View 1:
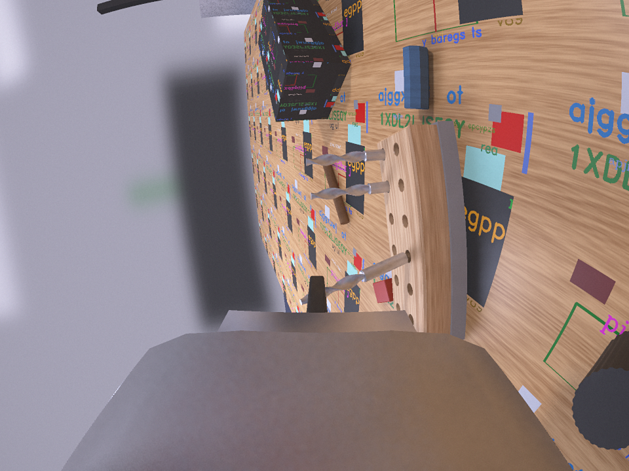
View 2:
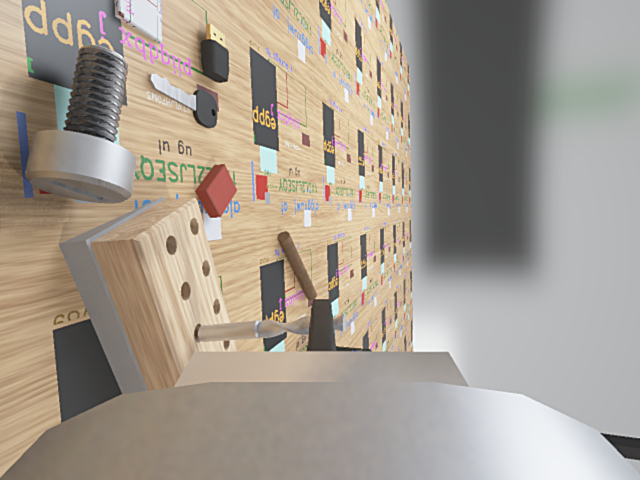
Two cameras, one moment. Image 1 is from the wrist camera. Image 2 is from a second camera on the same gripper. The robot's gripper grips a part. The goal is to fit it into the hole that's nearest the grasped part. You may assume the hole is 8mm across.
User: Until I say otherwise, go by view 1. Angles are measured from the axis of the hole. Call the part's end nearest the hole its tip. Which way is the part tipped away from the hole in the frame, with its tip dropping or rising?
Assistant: rising
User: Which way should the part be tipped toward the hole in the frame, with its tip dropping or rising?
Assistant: dropping
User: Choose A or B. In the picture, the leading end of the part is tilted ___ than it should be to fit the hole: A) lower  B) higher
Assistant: B
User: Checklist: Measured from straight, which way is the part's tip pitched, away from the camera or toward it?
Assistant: The tip is pitched 7° away from the camera.
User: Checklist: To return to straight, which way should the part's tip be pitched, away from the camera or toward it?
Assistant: The tip should be pitched 7° toward the camera.
